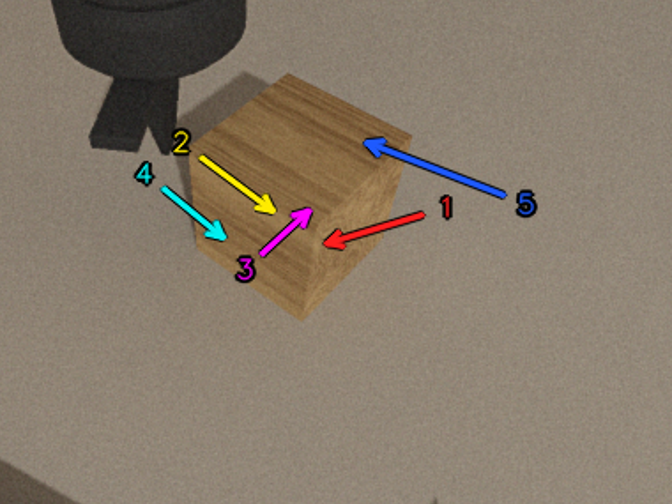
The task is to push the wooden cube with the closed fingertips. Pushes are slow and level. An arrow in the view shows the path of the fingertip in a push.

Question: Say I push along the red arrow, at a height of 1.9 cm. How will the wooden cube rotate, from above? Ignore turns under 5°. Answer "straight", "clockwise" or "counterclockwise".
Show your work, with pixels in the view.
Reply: The push goes from (421, 215) to (327, 243).
In the view, it goes mostly left.
The center of mass is at (294, 197). Projected to the push's height, it's at (293, 215).
The push's line passes below the center of mass.
Pushing left, below the center of mass, turns it clockwise.
Answer: clockwise
